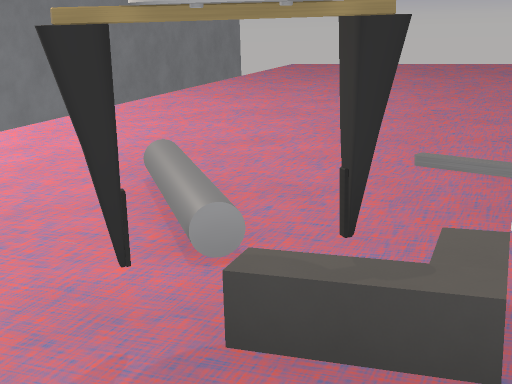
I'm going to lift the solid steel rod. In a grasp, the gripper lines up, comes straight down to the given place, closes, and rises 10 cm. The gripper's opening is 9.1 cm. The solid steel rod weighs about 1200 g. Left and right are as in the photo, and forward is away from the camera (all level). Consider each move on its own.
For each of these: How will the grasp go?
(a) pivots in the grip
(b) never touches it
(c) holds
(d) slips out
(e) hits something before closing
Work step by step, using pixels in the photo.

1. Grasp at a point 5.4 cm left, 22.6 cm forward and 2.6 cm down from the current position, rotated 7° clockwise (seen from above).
Open fingertips: (110, 189) and (235, 180)
Their height above the table: 0.6 cm
Way in: clear.
The fingers overlap it by 2.4 cm from their tips.
Width at the pads: 3.0 cm
Once gripped, the pads press on it about 5° from head-on.
Weight: about 1200 g
Center of mass: (184, 186), 4.4 cm horizontally from the middle of where it's gripped
That's more twist than the pads can resist.
Answer: a

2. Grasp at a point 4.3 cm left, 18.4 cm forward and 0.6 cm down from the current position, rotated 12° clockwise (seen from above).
Open fingertips: (113, 174) and (251, 167)
Their height above the table: 2.6 cm
Way in: clear.
The fingers overlap it by 0.5 cm from their tips.
They meet a corner or a slope.
That's too steep for friction to hold.
Answer: d
